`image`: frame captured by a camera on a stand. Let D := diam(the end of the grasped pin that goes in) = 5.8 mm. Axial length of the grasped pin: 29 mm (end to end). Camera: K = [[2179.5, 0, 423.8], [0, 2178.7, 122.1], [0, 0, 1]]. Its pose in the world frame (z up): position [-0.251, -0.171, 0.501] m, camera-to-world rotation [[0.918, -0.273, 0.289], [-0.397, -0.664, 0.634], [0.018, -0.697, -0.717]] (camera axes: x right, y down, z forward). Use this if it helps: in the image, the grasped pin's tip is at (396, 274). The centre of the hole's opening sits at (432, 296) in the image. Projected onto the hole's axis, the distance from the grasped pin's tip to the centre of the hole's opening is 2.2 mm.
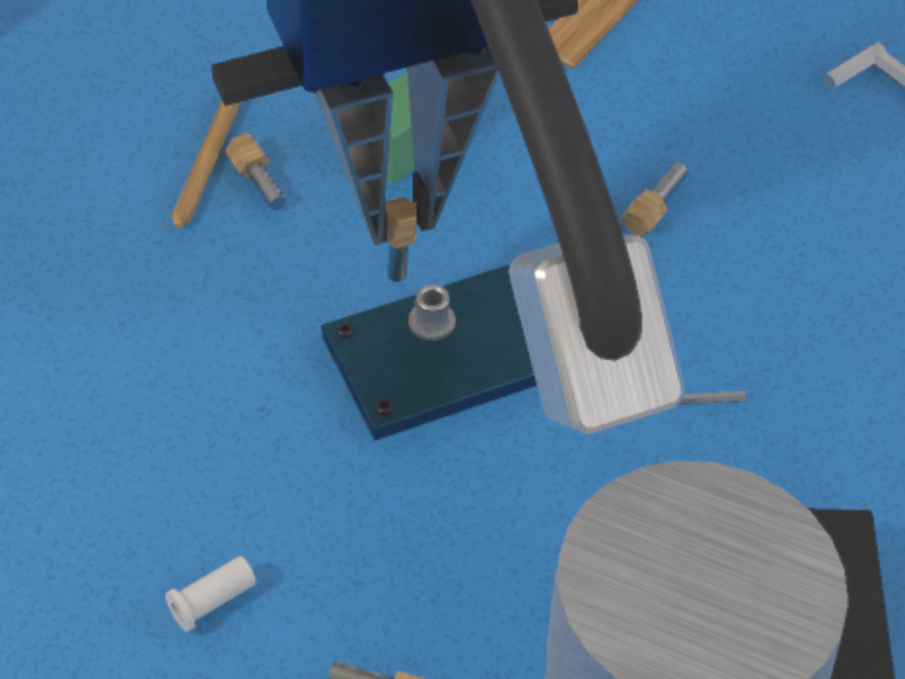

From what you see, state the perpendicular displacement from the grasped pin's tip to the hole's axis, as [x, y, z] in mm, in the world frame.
[7.4, -10.2, 0.0]

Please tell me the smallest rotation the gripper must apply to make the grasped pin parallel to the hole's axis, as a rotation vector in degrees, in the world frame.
[0, -2, 0]

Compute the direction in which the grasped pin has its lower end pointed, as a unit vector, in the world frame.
[-0.04, 0.00, -1.00]

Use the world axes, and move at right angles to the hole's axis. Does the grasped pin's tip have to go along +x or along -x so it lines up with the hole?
+x

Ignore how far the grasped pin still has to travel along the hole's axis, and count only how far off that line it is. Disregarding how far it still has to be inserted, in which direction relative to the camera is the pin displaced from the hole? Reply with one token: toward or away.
away

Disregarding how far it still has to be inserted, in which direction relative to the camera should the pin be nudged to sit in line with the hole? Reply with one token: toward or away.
toward

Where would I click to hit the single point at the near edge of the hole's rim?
(432, 304)

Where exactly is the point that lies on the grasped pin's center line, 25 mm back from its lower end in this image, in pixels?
(400, 218)

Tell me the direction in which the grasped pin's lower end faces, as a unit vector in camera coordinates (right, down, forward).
[-0.05, 0.70, 0.71]

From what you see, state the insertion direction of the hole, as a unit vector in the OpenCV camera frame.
[-0.02, 0.70, 0.72]

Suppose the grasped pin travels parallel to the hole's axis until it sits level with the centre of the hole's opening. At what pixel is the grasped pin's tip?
(396, 279)

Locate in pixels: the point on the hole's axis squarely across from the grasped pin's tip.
(432, 291)
